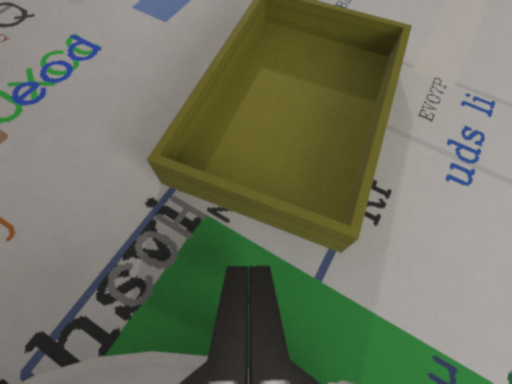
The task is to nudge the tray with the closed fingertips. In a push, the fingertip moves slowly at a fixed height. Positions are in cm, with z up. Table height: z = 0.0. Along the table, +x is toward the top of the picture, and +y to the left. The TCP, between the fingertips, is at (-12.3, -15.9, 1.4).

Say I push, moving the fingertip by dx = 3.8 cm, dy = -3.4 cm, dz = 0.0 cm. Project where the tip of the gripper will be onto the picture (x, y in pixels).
(325, 194)

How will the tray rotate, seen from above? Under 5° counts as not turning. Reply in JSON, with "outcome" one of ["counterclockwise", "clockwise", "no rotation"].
{"outcome": "counterclockwise"}

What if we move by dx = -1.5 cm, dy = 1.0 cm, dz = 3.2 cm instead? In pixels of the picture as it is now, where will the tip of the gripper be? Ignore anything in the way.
(210, 326)
